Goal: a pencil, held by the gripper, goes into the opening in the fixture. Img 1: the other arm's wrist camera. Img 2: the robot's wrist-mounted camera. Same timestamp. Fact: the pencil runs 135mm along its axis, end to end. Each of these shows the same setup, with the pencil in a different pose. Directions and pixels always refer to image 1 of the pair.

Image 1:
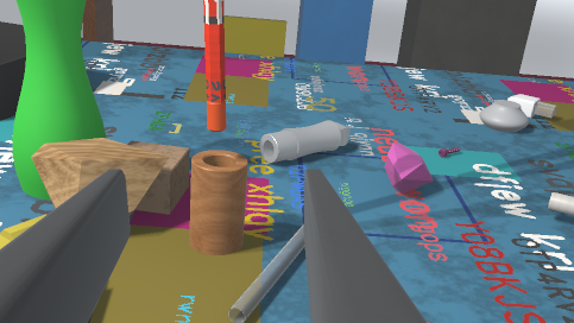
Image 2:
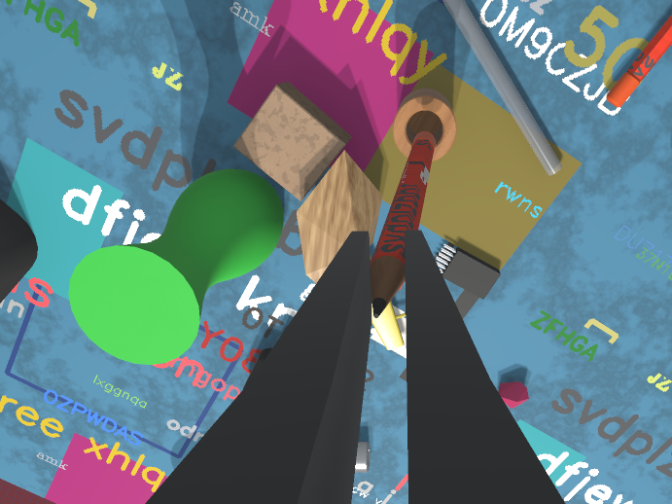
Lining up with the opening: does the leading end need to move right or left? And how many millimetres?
2 mm right

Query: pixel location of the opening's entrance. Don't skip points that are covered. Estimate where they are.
(220, 159)

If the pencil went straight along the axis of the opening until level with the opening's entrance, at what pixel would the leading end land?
(215, 160)

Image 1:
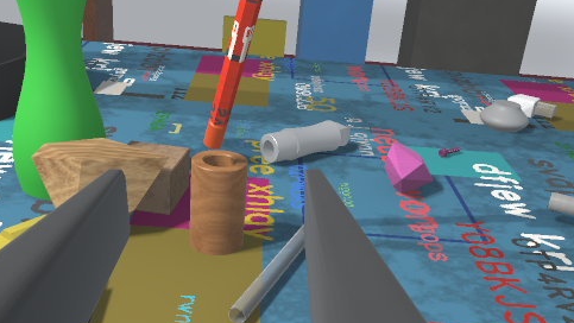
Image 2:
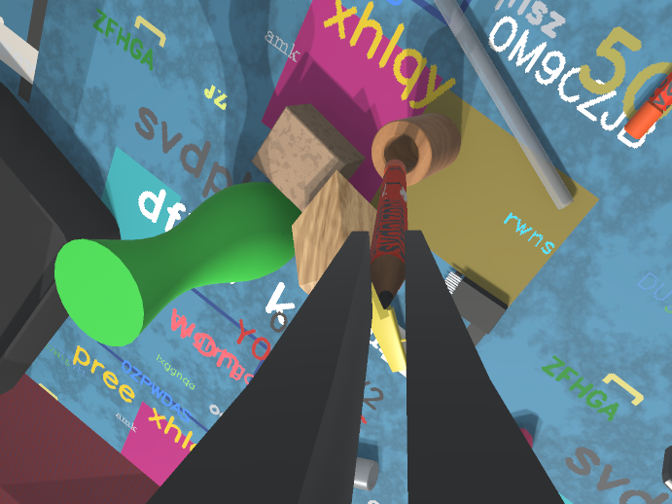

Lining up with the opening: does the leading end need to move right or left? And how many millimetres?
4 mm right

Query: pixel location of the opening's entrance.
(220, 159)

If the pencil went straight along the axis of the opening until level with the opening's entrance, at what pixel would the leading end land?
(211, 162)

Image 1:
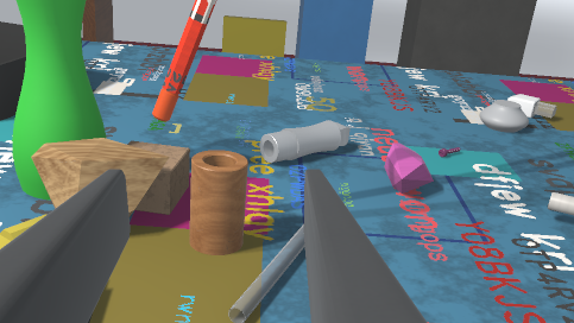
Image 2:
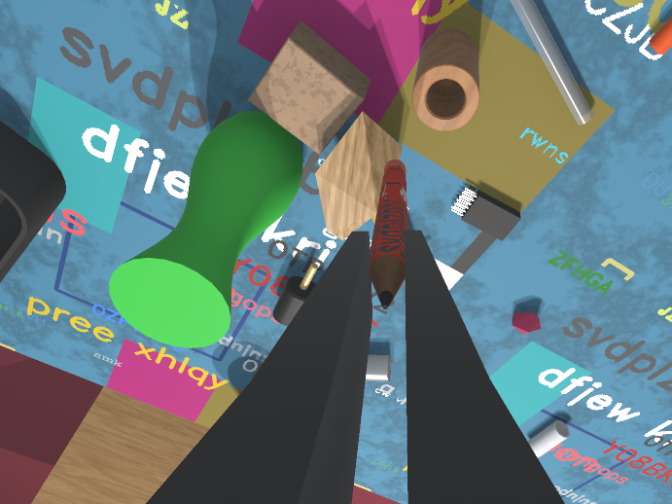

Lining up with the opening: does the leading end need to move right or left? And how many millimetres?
27 mm right

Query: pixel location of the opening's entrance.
(220, 159)

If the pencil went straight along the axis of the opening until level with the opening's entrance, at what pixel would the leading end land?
(160, 152)

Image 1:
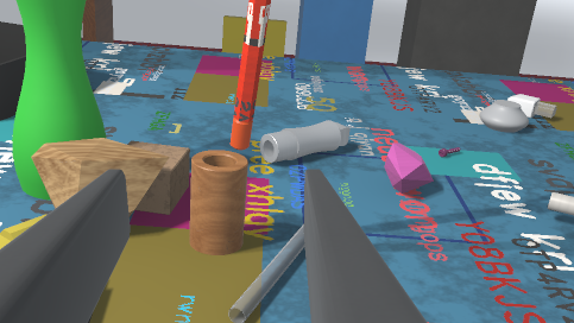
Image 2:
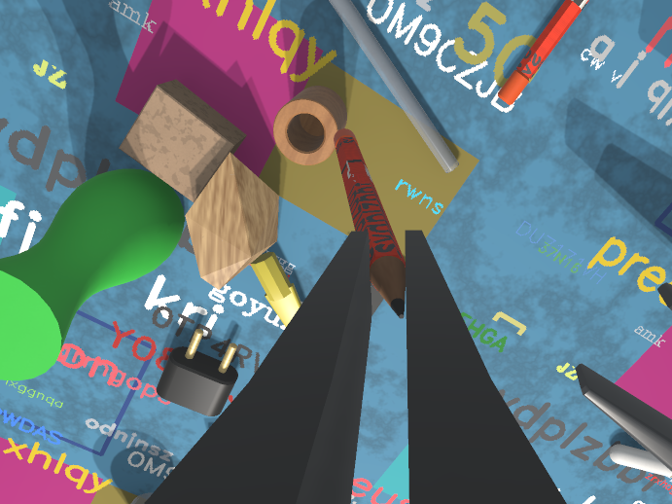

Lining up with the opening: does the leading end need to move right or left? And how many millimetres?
8 mm left

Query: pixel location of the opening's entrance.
(220, 159)

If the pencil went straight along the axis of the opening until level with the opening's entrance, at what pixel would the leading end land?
(237, 173)
